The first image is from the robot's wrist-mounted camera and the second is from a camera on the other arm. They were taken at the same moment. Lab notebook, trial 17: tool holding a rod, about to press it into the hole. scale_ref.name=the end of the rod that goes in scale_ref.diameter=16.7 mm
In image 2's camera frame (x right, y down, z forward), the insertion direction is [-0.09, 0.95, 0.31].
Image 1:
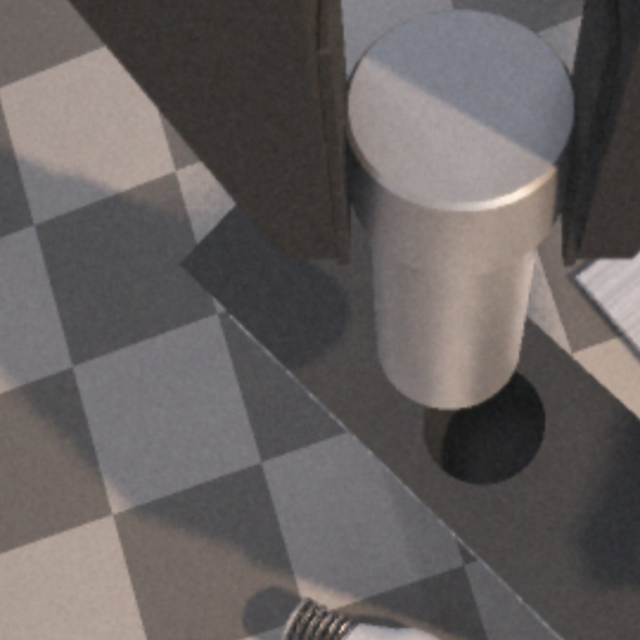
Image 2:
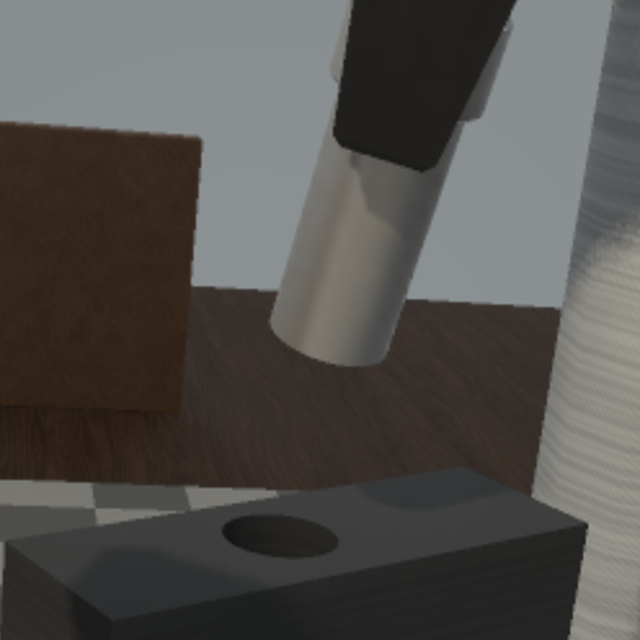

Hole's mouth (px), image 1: (483, 423)
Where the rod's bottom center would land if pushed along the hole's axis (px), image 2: (305, 539)
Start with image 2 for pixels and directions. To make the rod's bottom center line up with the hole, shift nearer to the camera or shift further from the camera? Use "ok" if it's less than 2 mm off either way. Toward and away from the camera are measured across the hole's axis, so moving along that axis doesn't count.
ok
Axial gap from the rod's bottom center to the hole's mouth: 30.2 mm
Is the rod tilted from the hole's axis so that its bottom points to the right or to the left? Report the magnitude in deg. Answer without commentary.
10° left
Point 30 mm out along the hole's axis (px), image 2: (301, 333)
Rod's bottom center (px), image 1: (448, 343)
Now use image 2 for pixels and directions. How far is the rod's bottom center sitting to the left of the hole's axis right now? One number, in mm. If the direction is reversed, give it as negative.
-3.7
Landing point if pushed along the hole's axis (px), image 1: (483, 396)
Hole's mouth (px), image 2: (280, 535)
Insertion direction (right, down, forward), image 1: [0.18, 0.14, 0.97]
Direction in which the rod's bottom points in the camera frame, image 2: [-0.25, 0.84, 0.49]
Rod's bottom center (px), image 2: (328, 335)
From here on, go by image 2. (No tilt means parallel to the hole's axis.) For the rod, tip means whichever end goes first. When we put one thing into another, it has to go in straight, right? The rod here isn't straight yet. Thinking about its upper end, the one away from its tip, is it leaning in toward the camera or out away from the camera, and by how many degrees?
In toward the camera, 11 degrees.
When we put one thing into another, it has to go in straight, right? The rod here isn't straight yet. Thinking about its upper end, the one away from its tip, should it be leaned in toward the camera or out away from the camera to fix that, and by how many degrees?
Out away from the camera, 11 degrees.
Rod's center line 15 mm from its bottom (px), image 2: (359, 237)
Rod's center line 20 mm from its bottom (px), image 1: (452, 260)
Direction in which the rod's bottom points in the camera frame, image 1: [0.00, 0.33, 0.94]
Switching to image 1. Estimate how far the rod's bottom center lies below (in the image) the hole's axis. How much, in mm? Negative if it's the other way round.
-3.7
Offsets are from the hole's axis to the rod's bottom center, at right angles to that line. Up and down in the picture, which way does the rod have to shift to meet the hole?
Down
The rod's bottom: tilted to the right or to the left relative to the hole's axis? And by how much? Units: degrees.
10° left
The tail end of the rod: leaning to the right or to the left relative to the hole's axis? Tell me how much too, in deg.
10° right
